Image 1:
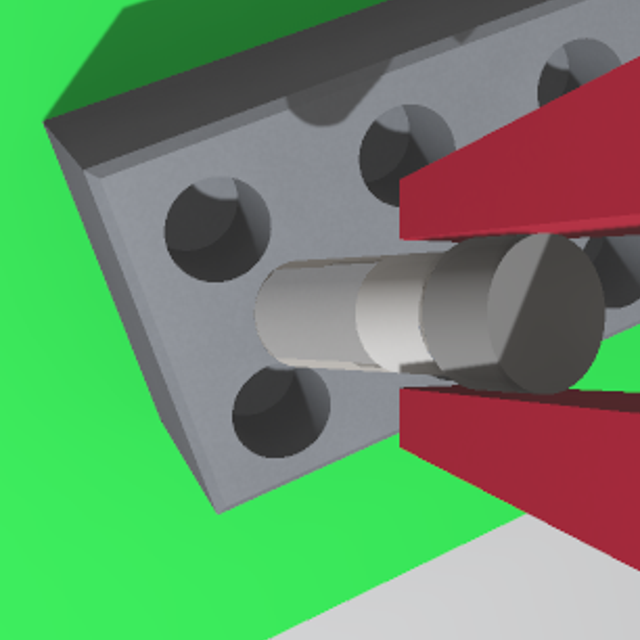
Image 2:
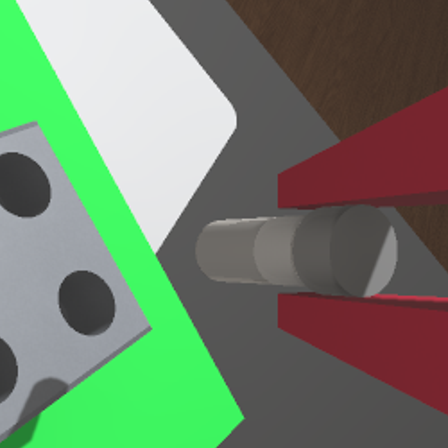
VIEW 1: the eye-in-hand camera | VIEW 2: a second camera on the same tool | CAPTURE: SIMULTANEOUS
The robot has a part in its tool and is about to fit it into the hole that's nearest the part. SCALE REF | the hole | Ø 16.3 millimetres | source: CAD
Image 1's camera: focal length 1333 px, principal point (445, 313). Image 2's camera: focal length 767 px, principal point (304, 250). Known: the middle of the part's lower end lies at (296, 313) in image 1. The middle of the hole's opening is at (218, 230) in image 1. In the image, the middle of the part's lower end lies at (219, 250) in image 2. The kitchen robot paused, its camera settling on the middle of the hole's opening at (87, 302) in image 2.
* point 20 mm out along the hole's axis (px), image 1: (255, 264)
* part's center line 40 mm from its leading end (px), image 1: (518, 313)
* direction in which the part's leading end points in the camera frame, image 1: [-0.63, 0.00, 0.78]
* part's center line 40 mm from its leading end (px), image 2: (347, 250)
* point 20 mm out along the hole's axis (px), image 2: (141, 280)
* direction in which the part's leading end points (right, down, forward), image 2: [-0.63, 0.00, 0.78]
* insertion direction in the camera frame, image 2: [-0.76, 0.29, 0.58]
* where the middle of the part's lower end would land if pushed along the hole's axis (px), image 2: (93, 302)
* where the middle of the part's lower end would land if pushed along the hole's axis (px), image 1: (207, 229)
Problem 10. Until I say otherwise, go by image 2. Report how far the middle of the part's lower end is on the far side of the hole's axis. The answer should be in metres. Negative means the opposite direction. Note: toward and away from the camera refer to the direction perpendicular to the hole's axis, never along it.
+0.0016
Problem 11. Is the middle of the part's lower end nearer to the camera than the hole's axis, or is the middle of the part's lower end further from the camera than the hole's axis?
further
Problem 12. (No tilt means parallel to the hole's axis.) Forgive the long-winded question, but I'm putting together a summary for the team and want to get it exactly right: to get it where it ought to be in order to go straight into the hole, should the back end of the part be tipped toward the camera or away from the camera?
Away
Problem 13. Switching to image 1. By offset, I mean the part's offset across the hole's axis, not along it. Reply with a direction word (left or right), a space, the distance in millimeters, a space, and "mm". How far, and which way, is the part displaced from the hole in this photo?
left 1.7 mm
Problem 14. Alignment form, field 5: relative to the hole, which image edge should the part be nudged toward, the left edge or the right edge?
Right edge
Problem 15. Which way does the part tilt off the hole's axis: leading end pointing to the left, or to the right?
left
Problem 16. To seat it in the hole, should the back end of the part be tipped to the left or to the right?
left
